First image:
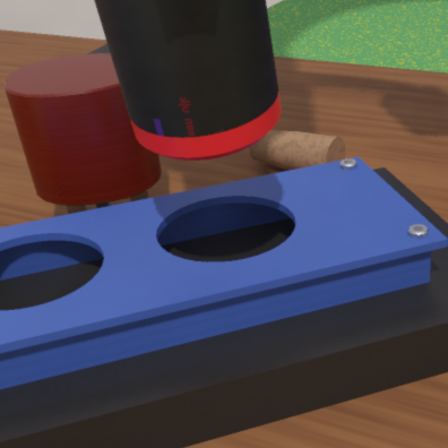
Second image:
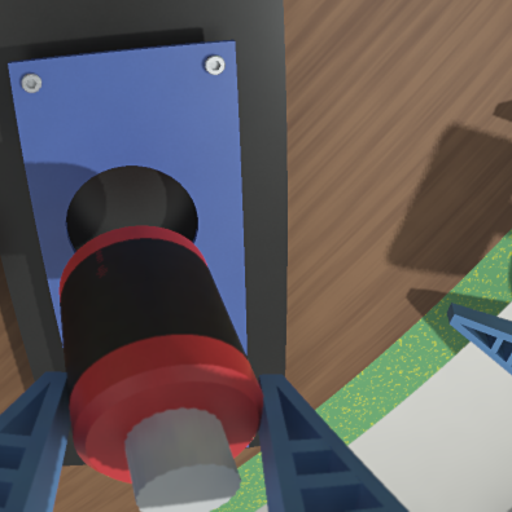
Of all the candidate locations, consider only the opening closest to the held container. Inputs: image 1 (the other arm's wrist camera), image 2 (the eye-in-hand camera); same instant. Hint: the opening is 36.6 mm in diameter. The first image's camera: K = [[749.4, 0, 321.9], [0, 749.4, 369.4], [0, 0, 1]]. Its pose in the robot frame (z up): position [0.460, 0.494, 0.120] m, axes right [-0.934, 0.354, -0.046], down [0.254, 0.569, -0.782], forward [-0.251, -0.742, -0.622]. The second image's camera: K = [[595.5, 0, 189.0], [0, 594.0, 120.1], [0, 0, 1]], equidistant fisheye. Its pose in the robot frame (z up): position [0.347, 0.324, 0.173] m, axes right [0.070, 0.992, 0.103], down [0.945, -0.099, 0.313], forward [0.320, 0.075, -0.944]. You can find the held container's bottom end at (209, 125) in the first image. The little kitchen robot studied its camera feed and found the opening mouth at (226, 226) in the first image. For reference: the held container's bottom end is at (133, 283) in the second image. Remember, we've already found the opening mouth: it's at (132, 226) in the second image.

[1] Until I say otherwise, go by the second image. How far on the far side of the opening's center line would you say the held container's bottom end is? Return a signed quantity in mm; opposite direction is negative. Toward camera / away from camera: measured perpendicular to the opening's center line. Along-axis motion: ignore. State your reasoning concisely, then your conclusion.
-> The second image: leading end at (133, 283), opening at (132, 226)
The first image: leading end at (209, 125), opening at (226, 226)
Let g be the gap along the axis, d the offset away from the second image's camera, and s the offset to the right in the second image
s ≈ -0.1 mm
In the second image it looks 13.4 mm out along the axis: 0.48 g + 0.88 d = 13.4
In the first image it looks 24.1 mm out along the axis: 0.89 g - 0.05 d - 0.45 s = 24.1
Solving: g = 27.1 mm, d = 0.5 mm
Final answer: 0.5

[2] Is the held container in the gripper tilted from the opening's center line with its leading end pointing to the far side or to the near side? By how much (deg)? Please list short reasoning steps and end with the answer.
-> Leading end at (133, 283)
50 mm back along its center line: (178, 456)
If it were straight, that would be at (141, 445)
The difference has a component of 15.5 px to the far side
At about 3.61 px/mm, that's 15.5 / 3.61 = 4.3 mm
Its rear end leans asin(4.3 / 50) = 5° that way, so its leading end points to the near side
Final answer: near side, 5°

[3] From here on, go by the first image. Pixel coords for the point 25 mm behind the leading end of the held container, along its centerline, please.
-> (186, 18)

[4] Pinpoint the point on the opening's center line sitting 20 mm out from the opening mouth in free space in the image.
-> (216, 153)

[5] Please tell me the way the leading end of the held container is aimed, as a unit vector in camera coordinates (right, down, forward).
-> [0.09, 0.68, 0.73]

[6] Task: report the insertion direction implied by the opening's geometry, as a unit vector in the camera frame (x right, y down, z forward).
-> [0.05, 0.78, 0.62]

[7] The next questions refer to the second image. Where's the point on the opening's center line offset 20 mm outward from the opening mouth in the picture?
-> (133, 265)

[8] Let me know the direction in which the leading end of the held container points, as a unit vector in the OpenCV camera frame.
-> [-0.22, -0.39, 0.89]

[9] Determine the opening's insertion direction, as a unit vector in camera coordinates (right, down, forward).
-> [-0.10, -0.31, 0.94]

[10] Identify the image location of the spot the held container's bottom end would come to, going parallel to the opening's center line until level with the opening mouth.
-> (131, 228)

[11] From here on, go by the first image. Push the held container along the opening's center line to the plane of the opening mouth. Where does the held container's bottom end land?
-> (223, 226)
